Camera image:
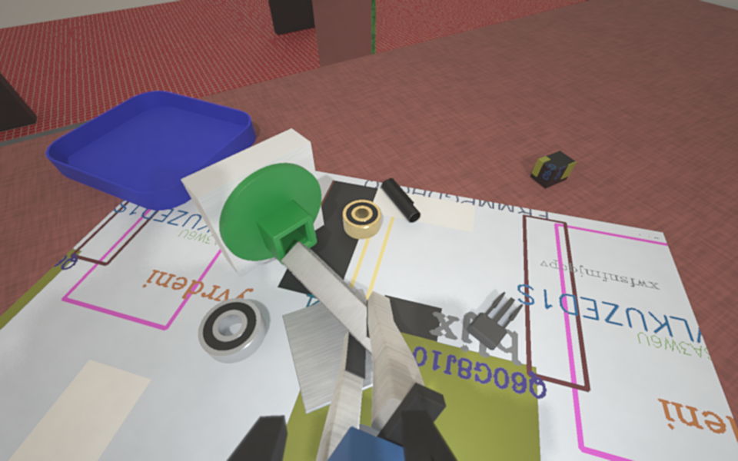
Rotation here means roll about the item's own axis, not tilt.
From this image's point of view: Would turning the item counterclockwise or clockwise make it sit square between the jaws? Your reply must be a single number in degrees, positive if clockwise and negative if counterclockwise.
-23

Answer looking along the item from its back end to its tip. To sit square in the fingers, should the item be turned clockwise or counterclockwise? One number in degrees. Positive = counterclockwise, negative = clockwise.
23

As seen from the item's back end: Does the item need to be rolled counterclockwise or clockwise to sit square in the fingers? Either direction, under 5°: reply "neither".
Counterclockwise

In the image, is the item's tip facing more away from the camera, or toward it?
Away
